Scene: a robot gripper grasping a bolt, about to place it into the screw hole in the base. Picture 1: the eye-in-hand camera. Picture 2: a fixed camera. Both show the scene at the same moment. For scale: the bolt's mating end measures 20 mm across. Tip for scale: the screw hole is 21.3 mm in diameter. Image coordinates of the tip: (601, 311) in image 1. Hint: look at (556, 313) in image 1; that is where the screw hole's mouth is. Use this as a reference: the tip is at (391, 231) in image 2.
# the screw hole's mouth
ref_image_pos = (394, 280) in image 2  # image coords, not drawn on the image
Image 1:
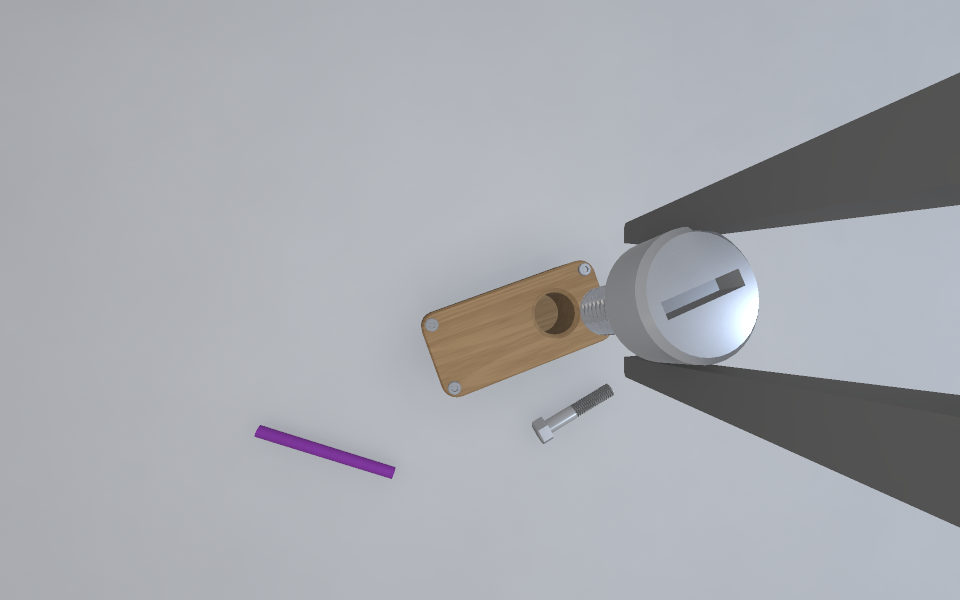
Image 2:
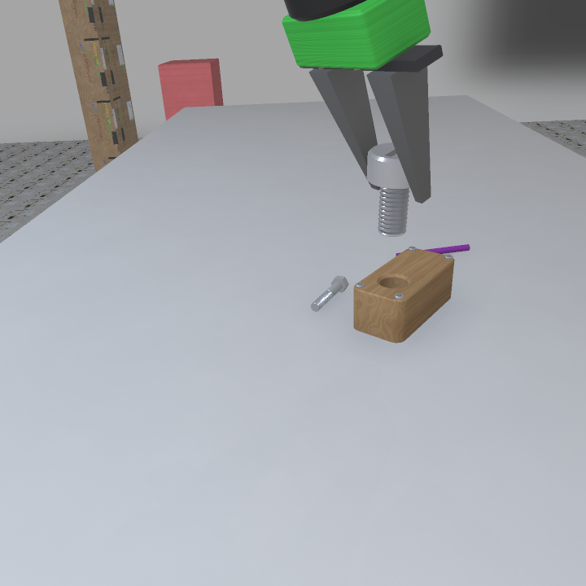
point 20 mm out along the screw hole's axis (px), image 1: (570, 313)
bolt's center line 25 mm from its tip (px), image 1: (636, 305)
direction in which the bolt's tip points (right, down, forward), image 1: [-0.19, 0.11, 0.98]
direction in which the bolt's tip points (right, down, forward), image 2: [0.03, 0.84, 0.54]
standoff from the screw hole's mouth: 40.9 mm
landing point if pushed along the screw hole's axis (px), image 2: (389, 283)
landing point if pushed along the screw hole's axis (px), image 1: (565, 311)
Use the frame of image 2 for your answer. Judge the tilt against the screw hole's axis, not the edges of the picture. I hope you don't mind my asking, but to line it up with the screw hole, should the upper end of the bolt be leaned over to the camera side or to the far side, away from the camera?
Far side
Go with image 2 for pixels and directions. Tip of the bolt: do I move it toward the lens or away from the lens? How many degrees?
Toward the lens, 5°
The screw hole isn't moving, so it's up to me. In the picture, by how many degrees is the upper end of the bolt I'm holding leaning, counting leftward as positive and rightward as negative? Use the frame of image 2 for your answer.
-2°
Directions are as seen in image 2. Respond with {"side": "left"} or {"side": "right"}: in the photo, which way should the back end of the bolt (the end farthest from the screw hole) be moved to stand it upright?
{"side": "left"}
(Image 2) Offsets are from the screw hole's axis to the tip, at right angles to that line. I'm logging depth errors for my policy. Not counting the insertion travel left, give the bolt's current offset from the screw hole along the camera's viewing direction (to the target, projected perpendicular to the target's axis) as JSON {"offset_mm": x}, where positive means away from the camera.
{"offset_mm": -4.2}
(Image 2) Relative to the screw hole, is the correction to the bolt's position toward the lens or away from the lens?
Away from the lens
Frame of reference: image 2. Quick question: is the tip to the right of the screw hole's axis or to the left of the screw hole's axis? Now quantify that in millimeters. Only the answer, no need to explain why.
3.1 mm left
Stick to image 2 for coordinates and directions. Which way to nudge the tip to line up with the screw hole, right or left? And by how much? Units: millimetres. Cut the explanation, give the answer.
3.1 mm right
